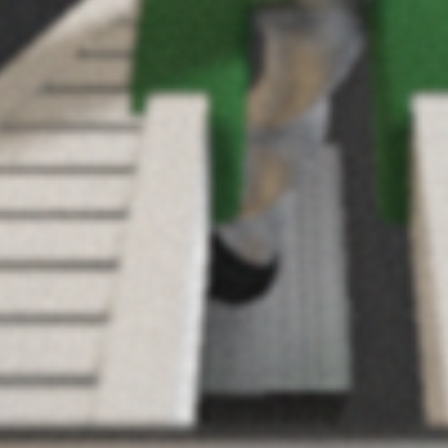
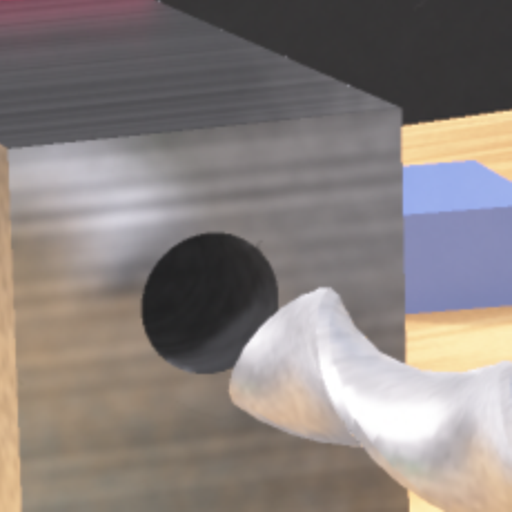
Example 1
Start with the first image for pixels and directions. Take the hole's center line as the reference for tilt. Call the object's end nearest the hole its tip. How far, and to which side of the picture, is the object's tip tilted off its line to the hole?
4° to the left
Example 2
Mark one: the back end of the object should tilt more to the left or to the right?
left
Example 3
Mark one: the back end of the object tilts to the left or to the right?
right
